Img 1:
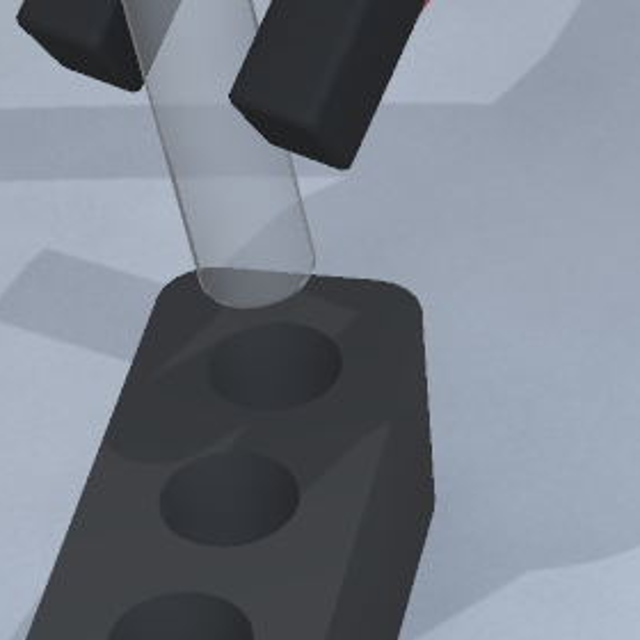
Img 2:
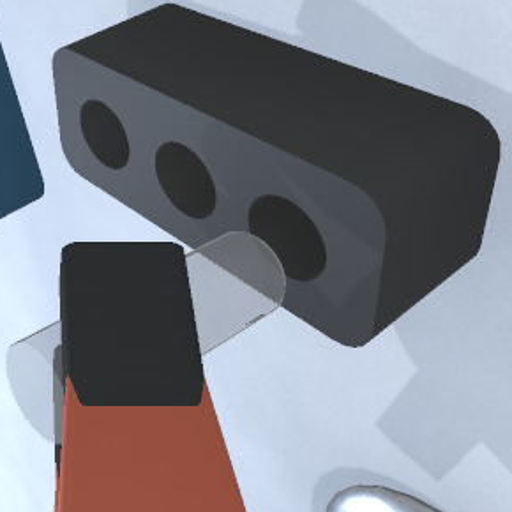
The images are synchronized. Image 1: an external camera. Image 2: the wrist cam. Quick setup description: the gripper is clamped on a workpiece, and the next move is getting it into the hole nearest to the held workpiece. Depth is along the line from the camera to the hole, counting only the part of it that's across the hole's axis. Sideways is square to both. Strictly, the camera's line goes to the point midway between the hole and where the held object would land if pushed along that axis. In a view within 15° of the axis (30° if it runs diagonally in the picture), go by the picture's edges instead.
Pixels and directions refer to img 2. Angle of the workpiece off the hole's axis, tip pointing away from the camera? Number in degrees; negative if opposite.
+8
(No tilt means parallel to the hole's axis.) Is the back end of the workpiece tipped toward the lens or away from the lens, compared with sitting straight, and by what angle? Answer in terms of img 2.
Toward the lens, 8°
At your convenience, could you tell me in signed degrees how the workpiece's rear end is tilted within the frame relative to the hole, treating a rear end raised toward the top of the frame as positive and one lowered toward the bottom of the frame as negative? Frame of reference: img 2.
+3°
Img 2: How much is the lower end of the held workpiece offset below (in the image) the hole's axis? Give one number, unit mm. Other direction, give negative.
+1
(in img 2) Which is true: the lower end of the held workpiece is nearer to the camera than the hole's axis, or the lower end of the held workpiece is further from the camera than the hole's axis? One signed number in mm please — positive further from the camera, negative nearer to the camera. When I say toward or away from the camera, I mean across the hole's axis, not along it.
-2
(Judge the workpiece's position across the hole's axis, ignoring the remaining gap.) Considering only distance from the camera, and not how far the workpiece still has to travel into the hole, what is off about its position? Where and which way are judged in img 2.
It is too close to the camera
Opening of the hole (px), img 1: (274, 365)
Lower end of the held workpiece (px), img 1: (259, 276)
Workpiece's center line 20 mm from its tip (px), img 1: (216, 110)
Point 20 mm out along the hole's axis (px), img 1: (258, 211)
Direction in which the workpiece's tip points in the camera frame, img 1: [0.17, 0.74, 0.65]
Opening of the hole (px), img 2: (285, 238)
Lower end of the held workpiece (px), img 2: (252, 270)
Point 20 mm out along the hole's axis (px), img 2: (188, 302)
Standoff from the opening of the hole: 10 mm
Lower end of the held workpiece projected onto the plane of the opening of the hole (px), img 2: (298, 238)
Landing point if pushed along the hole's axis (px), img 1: (267, 350)
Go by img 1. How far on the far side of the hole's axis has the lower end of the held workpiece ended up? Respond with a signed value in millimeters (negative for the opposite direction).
+3
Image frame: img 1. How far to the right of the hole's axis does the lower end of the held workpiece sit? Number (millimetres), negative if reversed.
-1
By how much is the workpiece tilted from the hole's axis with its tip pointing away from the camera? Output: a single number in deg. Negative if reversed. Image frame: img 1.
-5
